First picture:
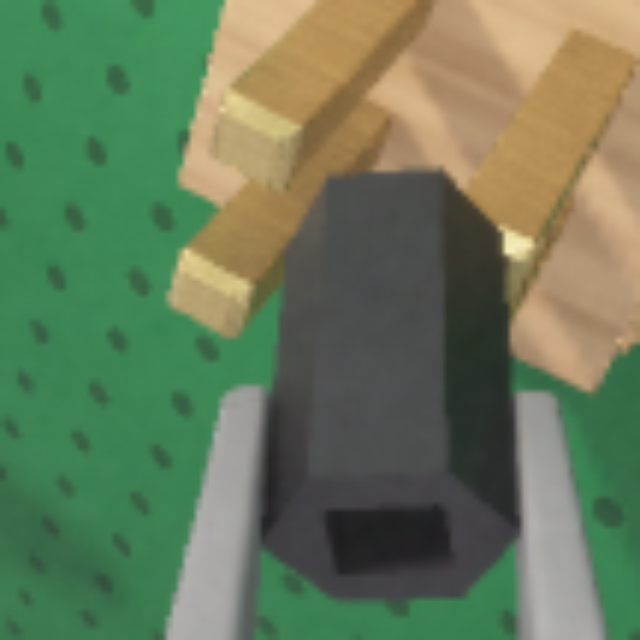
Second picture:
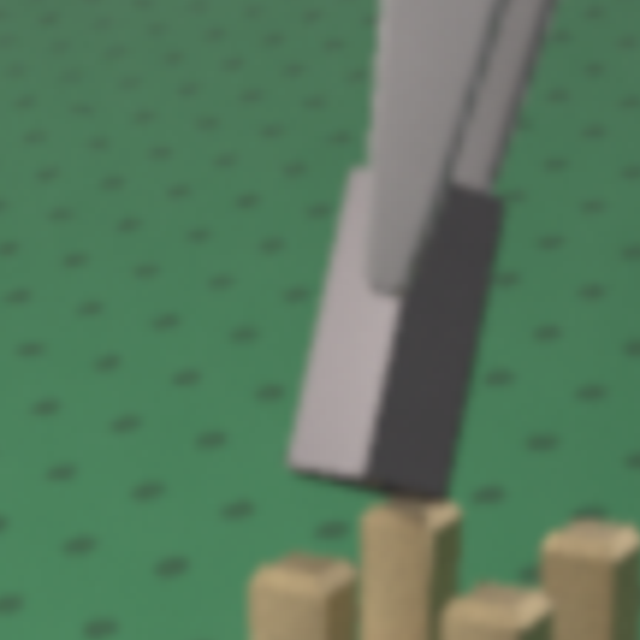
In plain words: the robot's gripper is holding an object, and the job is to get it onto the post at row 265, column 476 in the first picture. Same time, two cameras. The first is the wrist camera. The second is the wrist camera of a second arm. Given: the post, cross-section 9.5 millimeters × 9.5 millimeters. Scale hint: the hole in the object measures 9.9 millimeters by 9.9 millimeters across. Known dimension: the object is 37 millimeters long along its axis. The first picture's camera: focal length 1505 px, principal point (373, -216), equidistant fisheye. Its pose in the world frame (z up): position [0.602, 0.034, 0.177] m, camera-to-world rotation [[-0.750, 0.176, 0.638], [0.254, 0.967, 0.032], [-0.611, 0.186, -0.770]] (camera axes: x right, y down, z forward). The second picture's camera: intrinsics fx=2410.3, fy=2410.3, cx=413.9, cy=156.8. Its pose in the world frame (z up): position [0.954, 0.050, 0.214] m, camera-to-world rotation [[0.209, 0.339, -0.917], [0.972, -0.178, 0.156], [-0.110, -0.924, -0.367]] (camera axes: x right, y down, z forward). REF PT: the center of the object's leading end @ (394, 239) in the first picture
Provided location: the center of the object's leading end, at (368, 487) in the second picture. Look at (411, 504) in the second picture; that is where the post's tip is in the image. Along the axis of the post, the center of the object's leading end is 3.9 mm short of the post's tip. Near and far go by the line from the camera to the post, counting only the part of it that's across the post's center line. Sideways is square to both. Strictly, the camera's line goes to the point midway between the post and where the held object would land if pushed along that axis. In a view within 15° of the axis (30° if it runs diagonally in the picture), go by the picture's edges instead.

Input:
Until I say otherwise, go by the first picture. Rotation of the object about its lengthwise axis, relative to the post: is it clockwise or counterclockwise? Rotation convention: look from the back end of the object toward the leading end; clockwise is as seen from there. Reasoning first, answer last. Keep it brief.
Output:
Across its leading end, its midline runs from (292, 245) to (496, 231)
Matched to the post, that would run from (294, 218) to (491, 257)
So it's rolled about 21° counterclockwise
So: counterclockwise
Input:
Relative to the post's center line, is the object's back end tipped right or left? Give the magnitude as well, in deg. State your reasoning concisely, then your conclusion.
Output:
Leading end at (394, 239)
30 mm back along its center line: (390, 477)
If it were straight, that would be at (257, 425)
The difference has a component of 139.3 px right
At about 11.74 px/mm, that's 139.3 / 11.74 = 11.9 mm
Its back end leans asin(11.9 / 30) = 23° that way, so its leading end points left
So: right, 23°
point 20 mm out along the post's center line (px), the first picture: (400, 385)
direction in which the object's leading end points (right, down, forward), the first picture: [0.02, -0.45, 0.89]
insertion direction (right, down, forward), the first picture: [0.40, -0.30, 0.87]
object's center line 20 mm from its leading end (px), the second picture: (402, 325)
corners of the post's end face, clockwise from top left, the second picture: (368, 507), (397, 492), (454, 500), (426, 516)
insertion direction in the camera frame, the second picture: [-0.01, 0.99, 0.14]
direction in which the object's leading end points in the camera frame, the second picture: [-0.20, 0.96, -0.21]
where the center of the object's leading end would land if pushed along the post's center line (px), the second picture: (368, 519)
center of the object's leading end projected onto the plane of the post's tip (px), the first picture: (409, 218)
